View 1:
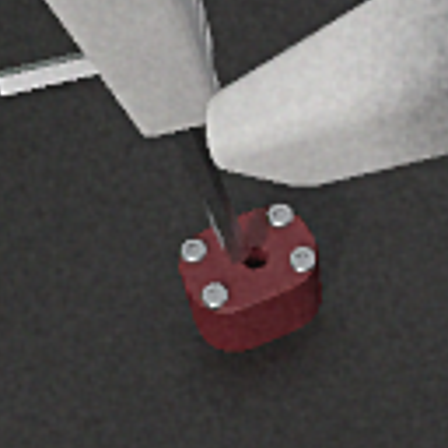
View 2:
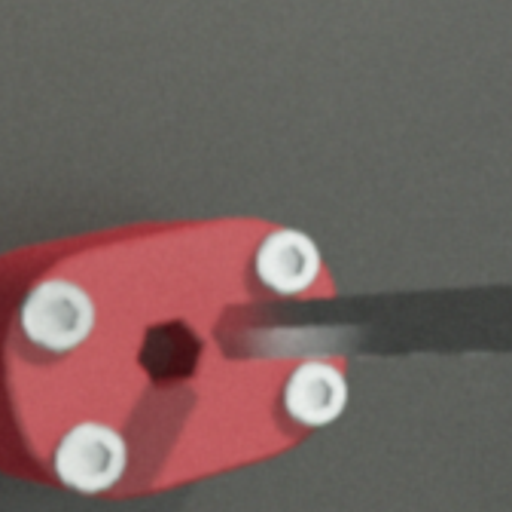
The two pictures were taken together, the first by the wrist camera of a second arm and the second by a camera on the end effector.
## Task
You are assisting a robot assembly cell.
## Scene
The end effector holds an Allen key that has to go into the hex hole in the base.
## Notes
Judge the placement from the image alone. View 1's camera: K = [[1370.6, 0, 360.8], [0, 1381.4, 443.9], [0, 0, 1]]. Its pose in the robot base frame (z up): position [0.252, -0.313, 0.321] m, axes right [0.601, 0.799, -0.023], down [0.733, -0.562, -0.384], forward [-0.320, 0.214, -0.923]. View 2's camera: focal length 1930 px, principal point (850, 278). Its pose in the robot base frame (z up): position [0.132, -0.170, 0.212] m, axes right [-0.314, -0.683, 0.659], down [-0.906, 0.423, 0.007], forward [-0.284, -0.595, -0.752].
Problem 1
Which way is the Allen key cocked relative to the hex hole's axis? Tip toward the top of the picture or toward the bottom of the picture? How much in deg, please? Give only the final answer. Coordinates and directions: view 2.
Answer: down, 3°
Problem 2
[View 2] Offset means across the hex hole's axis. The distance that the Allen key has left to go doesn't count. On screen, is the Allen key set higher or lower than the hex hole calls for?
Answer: higher
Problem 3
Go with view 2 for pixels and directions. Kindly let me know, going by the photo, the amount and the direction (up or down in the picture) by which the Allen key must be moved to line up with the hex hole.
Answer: Down, 2.7 mm
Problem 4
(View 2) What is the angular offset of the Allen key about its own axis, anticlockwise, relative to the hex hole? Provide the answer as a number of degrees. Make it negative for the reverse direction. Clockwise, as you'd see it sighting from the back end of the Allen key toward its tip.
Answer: -14
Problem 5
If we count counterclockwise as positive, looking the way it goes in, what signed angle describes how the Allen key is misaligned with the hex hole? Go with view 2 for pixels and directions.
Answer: -14°
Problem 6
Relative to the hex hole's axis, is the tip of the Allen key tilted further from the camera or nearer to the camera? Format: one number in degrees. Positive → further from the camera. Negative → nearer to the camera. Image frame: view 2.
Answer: -5
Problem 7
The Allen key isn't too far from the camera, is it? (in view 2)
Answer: Yes, it is.
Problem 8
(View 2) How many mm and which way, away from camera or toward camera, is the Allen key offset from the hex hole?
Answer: 3.6 mm away from the camera.
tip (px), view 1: (238, 253)
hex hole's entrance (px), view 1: (254, 257)
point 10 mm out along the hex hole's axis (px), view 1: (251, 236)
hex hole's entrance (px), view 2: (171, 353)
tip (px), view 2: (237, 332)
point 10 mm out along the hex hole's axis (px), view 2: (212, 357)
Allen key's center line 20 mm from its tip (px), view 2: (350, 326)
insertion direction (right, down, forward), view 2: [-0.66, -0.01, 0.75]
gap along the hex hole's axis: 6.9 mm
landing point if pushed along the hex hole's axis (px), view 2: (209, 330)
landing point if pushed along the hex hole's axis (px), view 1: (241, 267)
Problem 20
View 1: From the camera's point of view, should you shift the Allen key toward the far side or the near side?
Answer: The far side
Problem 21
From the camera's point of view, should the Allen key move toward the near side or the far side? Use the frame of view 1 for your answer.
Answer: Toward the far side.
